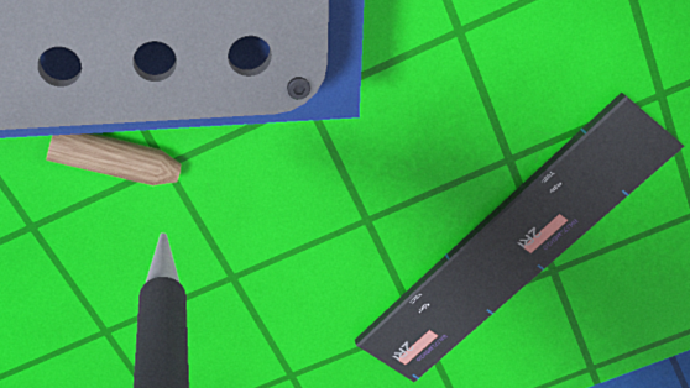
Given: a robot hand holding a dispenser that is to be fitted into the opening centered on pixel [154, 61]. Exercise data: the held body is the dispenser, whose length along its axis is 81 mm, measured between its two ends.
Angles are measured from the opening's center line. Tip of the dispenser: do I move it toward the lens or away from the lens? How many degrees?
Toward the lens, 3°
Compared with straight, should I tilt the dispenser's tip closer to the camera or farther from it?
Closer to the camera.
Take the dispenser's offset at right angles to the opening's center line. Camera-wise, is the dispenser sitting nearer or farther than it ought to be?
farther
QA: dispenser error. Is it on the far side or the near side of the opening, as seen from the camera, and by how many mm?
Far side, 31.9 mm
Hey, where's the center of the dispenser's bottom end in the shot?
(163, 235)
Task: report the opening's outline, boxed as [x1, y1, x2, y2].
[132, 40, 176, 81]
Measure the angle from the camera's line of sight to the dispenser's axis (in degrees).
32°
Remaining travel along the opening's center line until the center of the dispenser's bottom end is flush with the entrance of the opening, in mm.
10.5 mm
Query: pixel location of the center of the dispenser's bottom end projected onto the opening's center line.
(153, 83)
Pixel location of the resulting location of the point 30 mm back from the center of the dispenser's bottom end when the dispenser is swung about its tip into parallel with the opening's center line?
(162, 349)
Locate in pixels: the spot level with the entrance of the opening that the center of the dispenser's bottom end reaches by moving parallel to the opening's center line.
(163, 205)
